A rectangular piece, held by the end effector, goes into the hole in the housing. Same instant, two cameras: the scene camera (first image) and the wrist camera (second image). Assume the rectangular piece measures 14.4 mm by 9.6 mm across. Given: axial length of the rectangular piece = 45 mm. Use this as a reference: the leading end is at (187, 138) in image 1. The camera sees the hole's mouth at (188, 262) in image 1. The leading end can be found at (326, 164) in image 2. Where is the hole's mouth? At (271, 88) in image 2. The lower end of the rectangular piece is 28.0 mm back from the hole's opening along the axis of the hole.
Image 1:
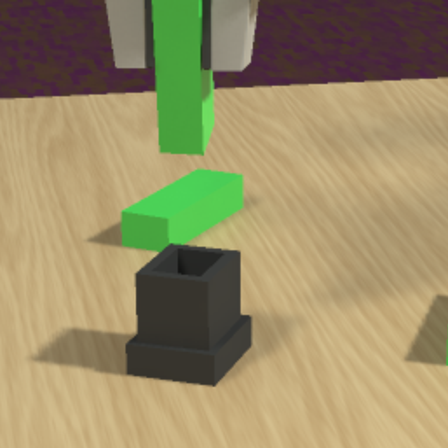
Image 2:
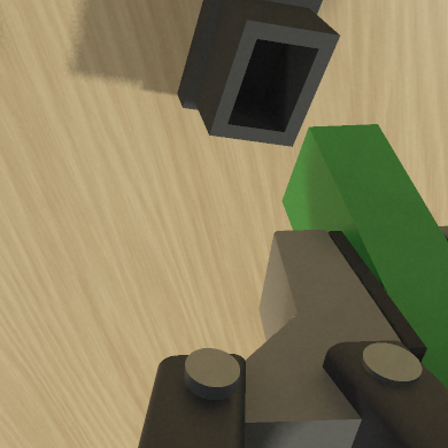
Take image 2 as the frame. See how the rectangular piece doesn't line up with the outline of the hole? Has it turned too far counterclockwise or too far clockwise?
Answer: counterclockwise

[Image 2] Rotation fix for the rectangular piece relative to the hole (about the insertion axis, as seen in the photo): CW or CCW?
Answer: CW

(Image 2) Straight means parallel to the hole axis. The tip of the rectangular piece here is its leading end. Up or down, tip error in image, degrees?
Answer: Up 12°

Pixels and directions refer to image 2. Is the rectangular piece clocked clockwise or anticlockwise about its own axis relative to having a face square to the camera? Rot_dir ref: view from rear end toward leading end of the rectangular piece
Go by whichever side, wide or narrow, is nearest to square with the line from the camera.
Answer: clockwise
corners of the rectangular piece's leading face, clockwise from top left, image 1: (171, 122), (214, 124), (203, 155), (159, 152)
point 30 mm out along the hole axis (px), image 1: (186, 129)
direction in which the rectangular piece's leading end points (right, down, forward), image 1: [0.01, 0.77, 0.63]
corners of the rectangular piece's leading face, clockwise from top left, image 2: (308, 126), (377, 124), (342, 198), (281, 200)
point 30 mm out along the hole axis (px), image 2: (330, 171)
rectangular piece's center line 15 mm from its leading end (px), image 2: (363, 242)
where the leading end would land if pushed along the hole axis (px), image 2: (272, 88)
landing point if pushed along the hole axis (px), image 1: (189, 262)

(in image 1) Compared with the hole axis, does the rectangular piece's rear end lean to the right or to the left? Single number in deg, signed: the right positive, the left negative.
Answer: -1

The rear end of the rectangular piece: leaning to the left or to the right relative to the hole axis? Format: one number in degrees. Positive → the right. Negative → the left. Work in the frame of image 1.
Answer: -1
